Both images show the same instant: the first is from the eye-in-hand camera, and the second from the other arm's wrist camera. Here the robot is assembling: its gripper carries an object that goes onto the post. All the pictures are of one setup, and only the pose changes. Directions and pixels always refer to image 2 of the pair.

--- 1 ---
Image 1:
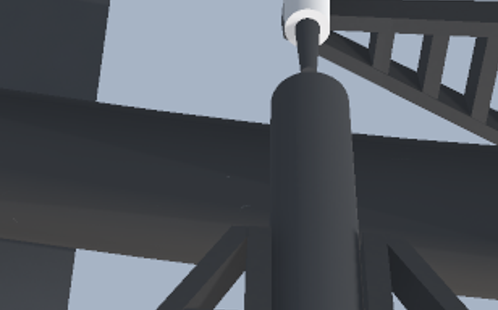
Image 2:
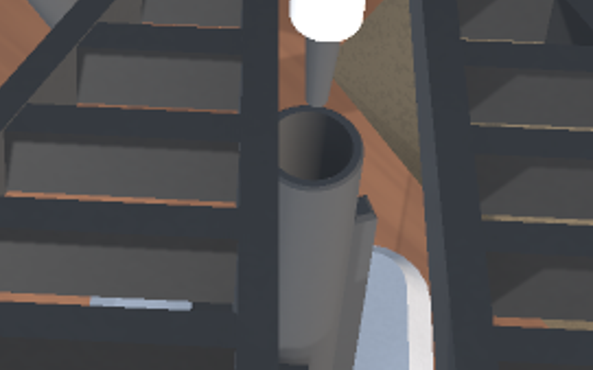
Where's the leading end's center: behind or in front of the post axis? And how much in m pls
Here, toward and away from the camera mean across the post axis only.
0.0000 m
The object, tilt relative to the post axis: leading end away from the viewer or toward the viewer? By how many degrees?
0°
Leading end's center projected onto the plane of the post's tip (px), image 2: (316, 98)

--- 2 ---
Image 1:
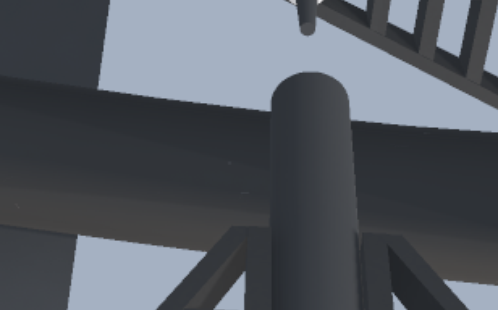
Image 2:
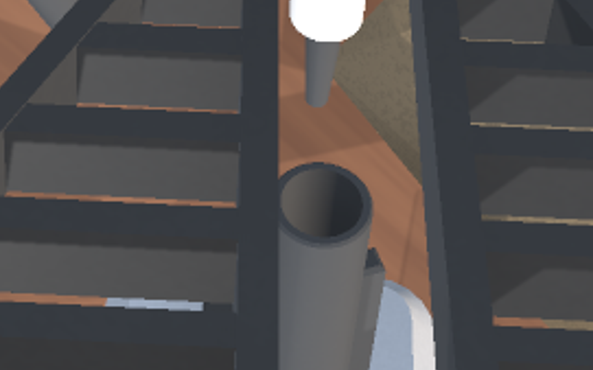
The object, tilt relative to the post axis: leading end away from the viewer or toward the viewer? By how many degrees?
0°
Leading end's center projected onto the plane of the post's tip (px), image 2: (334, 100)
